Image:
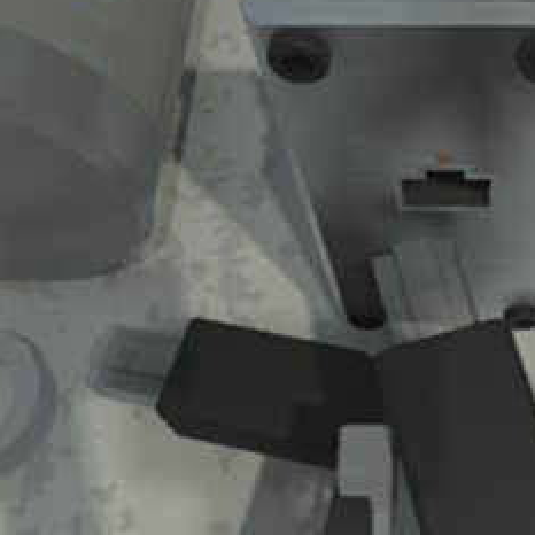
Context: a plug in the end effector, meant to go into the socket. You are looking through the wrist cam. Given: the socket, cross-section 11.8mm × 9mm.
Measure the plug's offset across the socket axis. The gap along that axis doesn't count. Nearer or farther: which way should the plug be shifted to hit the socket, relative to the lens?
Nearer
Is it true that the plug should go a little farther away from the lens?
No
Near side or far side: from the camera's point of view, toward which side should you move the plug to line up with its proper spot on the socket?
Near side
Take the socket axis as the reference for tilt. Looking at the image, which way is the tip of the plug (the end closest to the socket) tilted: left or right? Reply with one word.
left
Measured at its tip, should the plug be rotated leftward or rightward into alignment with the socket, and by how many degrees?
Rightward, 16.9°
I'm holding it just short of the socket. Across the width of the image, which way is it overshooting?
To the left.
